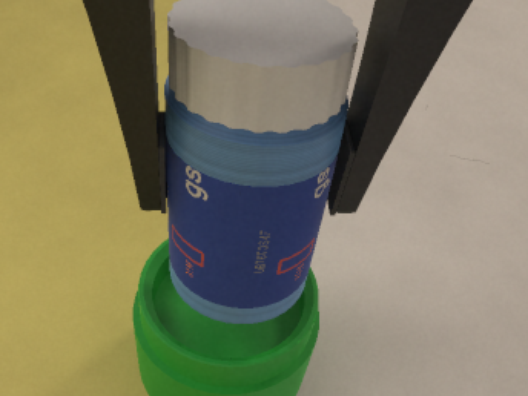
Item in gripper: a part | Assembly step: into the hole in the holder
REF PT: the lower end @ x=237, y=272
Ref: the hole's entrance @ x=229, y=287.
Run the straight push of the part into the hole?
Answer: Yes. It's lined up and straight, so guide it straight in.
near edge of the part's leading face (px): x=232, y=321
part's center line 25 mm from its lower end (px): x=246, y=196
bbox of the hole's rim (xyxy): [151, 230, 305, 353]
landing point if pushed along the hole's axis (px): x=235, y=291
